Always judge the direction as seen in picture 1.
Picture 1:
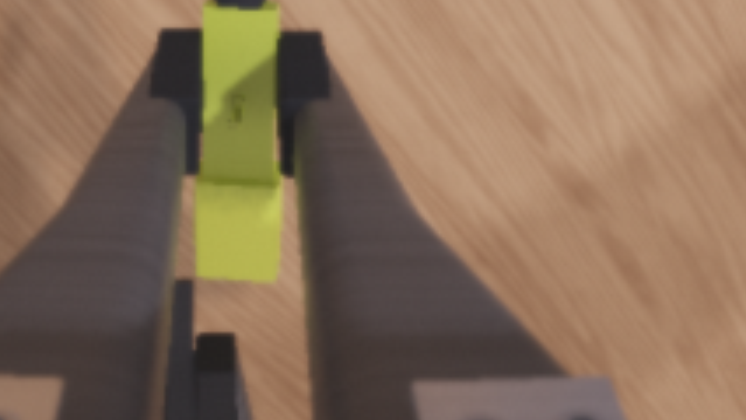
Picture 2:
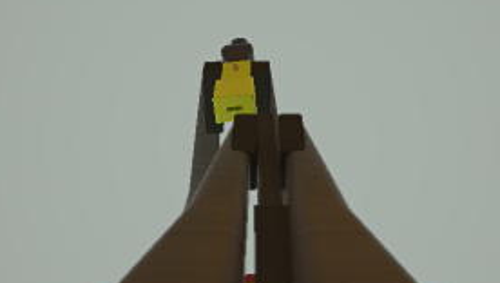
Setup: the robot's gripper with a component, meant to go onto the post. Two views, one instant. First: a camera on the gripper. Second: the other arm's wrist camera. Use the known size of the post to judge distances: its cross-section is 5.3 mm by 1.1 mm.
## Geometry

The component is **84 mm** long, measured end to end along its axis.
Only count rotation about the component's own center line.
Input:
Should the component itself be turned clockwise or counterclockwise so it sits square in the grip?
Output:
Counterclockwise
